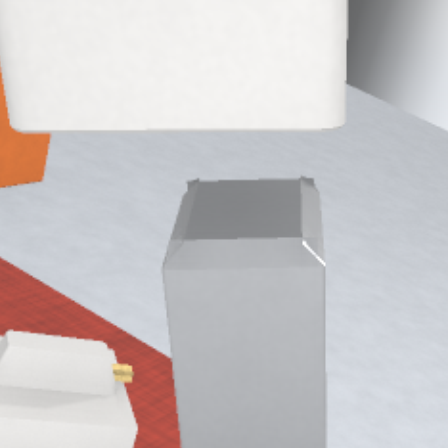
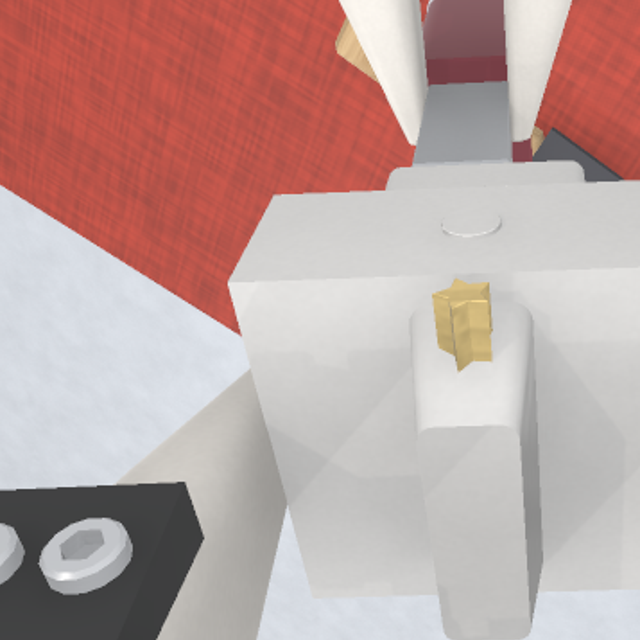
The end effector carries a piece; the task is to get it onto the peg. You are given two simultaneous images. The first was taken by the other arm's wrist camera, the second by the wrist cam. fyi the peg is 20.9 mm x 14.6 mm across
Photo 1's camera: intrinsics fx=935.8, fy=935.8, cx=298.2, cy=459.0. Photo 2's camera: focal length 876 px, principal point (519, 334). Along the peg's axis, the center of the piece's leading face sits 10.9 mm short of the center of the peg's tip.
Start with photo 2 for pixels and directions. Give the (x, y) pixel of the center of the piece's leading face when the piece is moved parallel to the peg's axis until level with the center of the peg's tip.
(493, 233)
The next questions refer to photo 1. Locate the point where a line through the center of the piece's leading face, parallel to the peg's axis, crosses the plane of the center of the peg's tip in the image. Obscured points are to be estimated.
(203, 205)
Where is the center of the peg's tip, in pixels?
(246, 206)
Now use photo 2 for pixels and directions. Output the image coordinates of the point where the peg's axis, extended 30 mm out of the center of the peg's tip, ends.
(457, 342)
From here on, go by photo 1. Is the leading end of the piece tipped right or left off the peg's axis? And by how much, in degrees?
left, 1°
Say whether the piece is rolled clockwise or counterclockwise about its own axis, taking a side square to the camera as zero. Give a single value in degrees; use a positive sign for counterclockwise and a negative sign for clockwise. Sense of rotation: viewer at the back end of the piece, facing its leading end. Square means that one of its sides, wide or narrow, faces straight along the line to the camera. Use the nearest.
-6
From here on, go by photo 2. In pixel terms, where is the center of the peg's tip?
(465, 231)
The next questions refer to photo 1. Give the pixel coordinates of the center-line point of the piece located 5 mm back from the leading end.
(190, 27)
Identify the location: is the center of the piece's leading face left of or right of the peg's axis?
left
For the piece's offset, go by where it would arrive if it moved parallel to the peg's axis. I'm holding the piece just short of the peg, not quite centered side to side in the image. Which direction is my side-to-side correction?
Rightward.
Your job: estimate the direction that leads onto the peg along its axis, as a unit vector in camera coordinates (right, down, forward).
[0.02, 0.83, 0.56]
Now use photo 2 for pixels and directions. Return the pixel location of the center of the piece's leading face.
(492, 269)
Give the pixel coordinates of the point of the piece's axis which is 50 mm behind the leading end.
(478, 535)
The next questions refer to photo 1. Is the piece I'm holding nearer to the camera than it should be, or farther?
It's farther than it should be.
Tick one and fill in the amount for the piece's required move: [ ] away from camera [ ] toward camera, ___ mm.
Toward camera, 1.0 mm
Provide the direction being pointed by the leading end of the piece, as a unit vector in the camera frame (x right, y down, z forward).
[0.00, 0.84, 0.55]
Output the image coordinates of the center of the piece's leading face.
(194, 87)
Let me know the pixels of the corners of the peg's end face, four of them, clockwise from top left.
(187, 177), (312, 174), (317, 242), (167, 245)
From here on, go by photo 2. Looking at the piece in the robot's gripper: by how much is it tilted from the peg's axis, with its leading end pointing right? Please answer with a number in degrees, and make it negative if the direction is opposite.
+1
